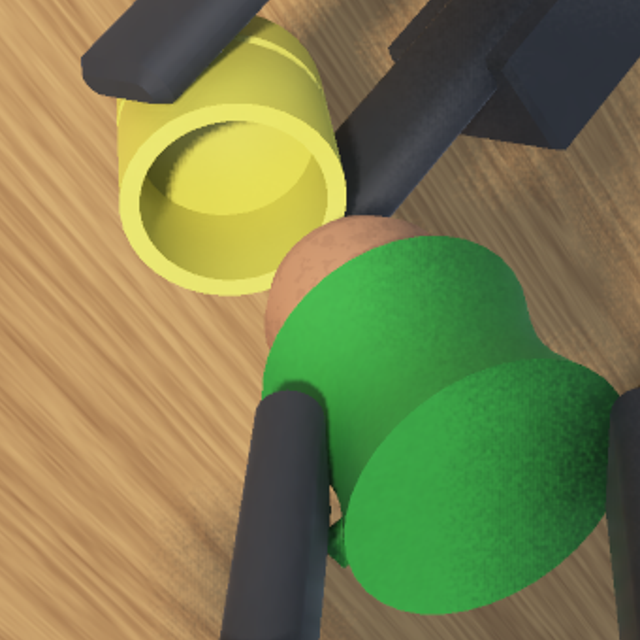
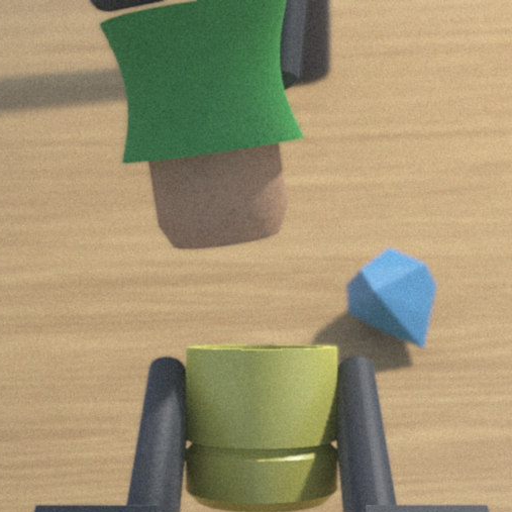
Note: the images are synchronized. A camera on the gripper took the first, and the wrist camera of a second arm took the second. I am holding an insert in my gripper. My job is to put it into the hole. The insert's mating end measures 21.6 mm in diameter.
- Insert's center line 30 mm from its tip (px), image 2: [199, 55]

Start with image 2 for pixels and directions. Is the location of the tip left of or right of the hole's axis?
Left

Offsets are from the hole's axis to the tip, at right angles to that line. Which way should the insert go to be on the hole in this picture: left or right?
right
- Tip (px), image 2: [226, 238]

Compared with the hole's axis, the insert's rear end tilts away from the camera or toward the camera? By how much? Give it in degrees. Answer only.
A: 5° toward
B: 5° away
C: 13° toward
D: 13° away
C

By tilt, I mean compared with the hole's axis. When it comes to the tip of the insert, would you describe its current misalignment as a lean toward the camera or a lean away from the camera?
Away
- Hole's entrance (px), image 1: [234, 202]
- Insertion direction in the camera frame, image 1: [-0.20, -0.55, 0.81]

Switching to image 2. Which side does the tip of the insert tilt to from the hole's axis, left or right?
Right
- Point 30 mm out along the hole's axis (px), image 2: [261, 177]
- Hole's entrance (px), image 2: [261, 347]
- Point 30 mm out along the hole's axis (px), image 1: [255, 356]
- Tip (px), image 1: [345, 284]

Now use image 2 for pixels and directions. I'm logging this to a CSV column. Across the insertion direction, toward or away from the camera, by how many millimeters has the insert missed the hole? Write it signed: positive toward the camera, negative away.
9

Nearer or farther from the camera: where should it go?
farther
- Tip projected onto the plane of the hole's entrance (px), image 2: [226, 348]
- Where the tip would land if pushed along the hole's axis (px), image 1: [326, 197]
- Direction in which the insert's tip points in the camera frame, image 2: [0.14, 0.98, 0.17]
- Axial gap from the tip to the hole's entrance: 0.018 m
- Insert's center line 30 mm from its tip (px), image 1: [462, 448]

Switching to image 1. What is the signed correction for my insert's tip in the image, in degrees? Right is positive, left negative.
15°

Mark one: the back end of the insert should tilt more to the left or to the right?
left
